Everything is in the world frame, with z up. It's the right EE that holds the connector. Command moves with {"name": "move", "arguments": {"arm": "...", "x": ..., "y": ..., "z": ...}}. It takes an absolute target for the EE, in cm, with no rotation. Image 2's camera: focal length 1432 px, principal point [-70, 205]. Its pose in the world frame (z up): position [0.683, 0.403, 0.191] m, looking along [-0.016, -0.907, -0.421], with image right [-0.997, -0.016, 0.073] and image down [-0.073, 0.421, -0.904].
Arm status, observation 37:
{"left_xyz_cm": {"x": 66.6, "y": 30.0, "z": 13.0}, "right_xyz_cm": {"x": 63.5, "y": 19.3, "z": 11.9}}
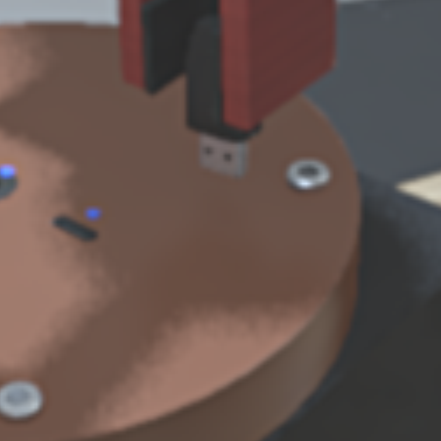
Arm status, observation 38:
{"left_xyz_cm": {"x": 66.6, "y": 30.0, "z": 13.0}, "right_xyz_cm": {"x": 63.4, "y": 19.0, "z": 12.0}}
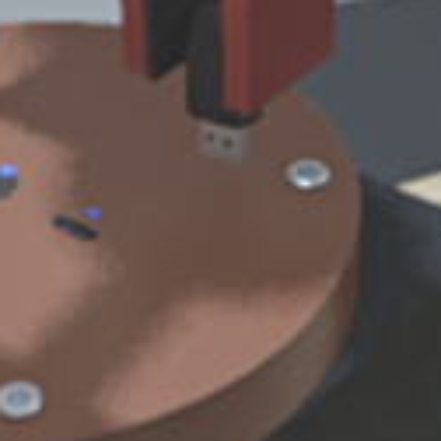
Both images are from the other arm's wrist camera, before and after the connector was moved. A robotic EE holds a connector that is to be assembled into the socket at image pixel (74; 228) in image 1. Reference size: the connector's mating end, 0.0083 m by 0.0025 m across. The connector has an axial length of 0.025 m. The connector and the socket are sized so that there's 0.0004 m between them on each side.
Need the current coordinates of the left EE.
{"x": 66.6, "y": 30.0, "z": 13.0}
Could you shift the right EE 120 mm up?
{"name": "move", "arguments": {"arm": "right", "x": 63.4, "y": 19.0, "z": 24.0}}
